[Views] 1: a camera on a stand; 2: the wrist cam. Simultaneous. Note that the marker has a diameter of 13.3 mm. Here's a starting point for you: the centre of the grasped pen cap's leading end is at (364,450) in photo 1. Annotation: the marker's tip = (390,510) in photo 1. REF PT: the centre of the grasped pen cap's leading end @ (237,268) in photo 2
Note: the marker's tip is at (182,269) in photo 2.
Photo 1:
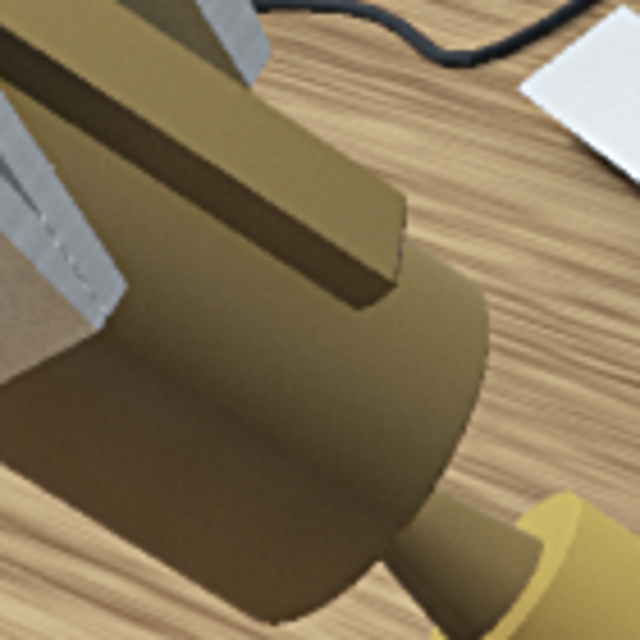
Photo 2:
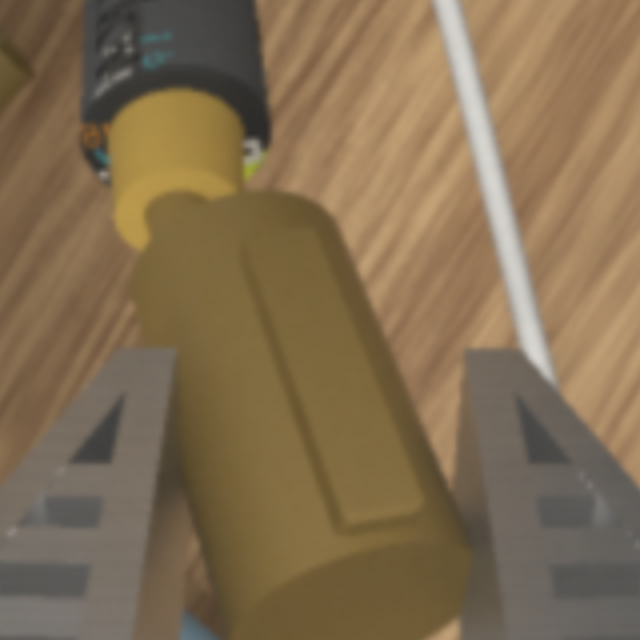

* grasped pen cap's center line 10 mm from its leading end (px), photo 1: (192,340)
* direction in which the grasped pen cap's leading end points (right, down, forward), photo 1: [0.77, 0.52, 0.37]
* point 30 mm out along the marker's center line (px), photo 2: (199,568)
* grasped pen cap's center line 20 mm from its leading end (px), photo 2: (304,460)
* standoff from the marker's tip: 4.5 mm
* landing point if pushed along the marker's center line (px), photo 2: (234,229)
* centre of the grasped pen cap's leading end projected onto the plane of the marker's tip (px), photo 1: (438,508)

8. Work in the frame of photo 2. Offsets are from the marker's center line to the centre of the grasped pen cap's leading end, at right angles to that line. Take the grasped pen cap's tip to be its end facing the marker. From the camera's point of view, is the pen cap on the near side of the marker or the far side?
The near side.

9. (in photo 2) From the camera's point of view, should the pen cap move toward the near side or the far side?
Toward the far side.

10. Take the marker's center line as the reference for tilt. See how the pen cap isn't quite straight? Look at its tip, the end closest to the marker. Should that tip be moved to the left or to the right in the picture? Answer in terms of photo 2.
Right

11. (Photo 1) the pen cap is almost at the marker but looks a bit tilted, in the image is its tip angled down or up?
its tip is angled up.
